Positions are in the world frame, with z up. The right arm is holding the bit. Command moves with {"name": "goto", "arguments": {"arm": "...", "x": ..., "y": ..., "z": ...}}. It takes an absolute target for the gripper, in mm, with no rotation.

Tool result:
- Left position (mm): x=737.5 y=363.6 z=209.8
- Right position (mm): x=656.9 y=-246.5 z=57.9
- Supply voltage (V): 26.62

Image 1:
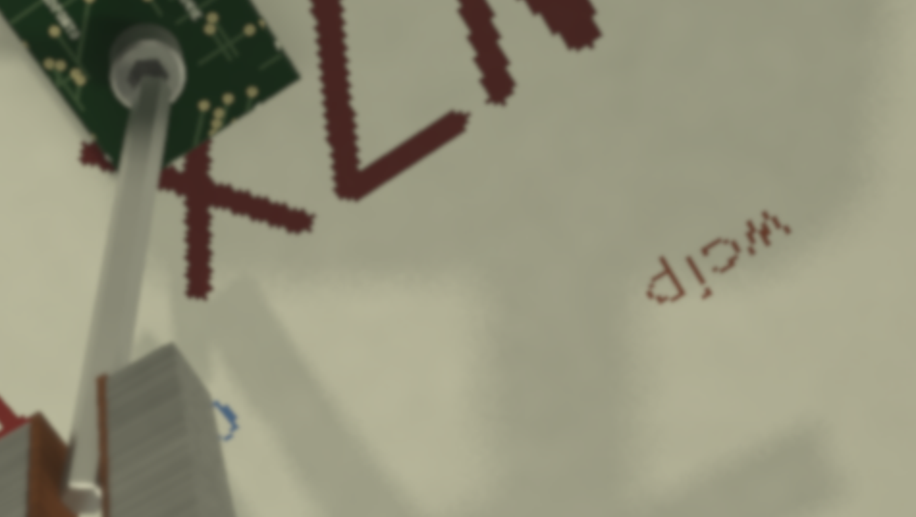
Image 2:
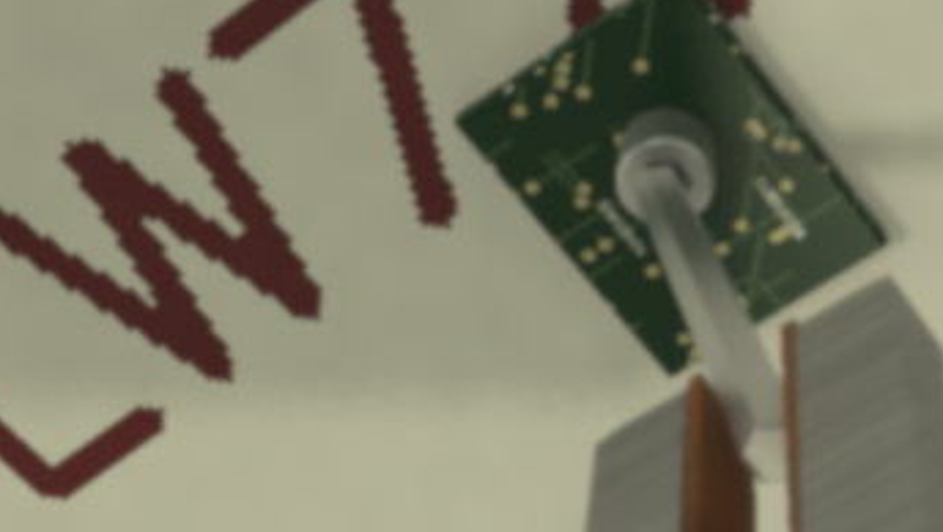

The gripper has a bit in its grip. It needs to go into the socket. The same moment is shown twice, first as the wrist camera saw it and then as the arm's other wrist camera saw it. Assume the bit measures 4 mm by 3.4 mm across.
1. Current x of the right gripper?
656.9
